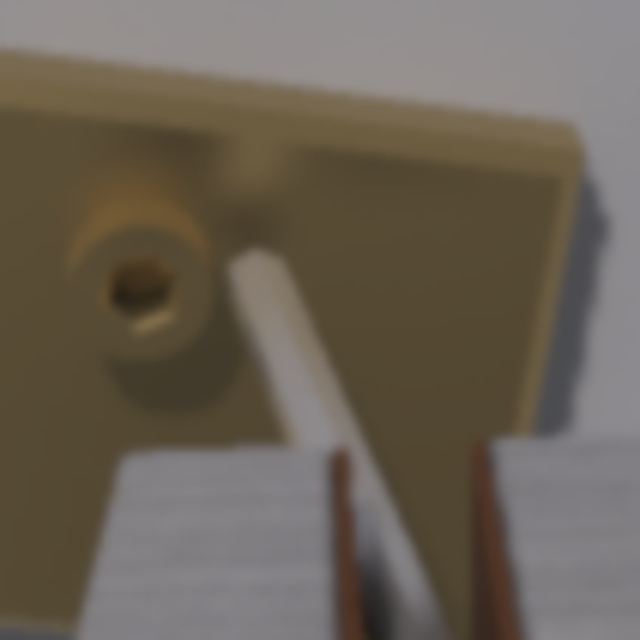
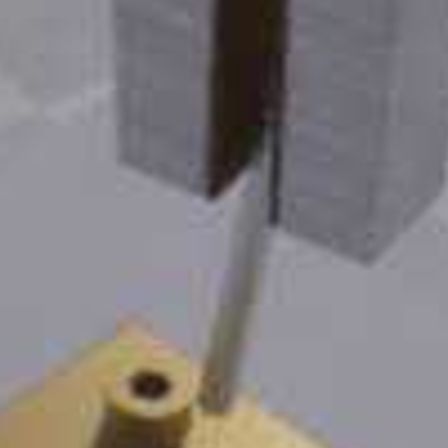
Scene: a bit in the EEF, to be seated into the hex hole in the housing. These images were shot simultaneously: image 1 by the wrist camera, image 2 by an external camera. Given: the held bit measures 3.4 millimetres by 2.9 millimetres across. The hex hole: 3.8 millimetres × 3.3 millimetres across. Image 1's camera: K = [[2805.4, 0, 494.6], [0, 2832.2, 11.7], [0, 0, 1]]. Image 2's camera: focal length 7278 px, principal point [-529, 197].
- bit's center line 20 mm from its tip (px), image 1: [326, 446]
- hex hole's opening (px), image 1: [141, 293]
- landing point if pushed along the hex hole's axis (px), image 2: [214, 409]
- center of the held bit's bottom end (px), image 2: [215, 406]
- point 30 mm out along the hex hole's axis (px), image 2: [172, 127]
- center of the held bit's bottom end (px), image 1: [255, 276]
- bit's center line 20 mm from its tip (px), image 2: [249, 254]
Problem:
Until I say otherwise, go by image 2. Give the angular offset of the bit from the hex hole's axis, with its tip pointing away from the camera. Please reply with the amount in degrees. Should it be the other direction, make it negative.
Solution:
6
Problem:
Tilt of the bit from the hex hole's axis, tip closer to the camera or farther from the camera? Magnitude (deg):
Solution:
6 deg farther
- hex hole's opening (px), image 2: [150, 385]
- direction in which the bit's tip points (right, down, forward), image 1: [-0.25, -0.31, 0.92]
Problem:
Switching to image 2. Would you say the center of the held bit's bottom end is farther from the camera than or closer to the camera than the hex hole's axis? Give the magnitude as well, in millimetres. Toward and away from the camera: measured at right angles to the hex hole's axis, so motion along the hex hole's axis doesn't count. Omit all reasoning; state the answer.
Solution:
2.3 mm closer
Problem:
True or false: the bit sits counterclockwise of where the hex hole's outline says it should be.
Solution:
True.
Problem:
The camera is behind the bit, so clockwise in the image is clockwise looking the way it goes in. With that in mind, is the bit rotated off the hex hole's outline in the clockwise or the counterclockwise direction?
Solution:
It's rotated off in the counterclockwise direction.
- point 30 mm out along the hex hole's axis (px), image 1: [149, 552]
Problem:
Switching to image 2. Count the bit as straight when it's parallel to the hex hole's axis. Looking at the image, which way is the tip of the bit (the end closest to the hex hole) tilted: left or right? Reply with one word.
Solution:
left
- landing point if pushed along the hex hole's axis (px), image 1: [254, 273]
